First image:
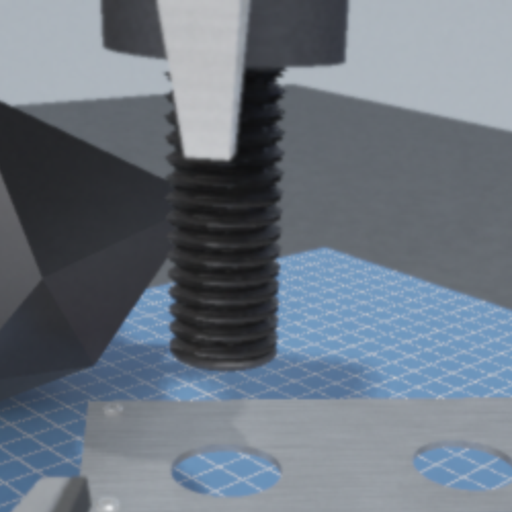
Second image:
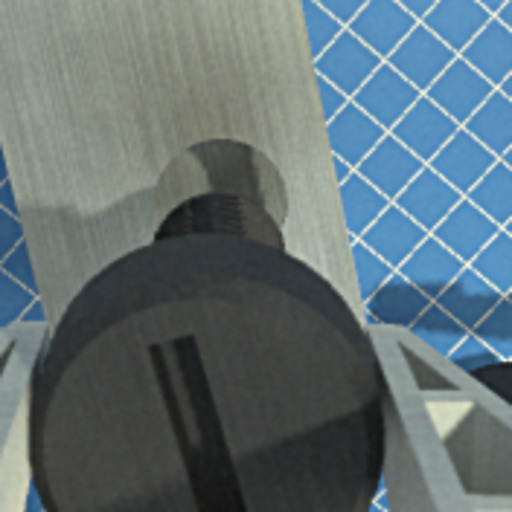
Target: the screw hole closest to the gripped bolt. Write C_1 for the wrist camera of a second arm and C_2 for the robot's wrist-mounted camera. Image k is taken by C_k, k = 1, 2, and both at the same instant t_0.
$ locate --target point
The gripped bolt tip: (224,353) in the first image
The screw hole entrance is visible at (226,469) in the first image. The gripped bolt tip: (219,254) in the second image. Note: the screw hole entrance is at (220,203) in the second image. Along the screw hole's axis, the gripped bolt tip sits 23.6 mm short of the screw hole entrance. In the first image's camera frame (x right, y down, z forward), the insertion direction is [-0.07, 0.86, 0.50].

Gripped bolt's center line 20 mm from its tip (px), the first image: (224,242)
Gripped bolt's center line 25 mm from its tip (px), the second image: (214,314)
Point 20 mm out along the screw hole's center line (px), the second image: (222,241)
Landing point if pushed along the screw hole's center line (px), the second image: (217,208)
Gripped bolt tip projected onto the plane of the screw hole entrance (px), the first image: (223,467)

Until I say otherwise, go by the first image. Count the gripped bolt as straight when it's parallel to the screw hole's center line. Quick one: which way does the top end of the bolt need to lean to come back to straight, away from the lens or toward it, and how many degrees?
Toward the lens, 2.0°

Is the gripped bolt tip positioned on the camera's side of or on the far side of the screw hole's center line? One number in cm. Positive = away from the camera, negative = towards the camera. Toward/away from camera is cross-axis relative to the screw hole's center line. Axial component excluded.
+0.06

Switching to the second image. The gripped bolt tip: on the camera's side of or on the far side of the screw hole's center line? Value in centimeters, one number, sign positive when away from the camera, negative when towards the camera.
+0.07
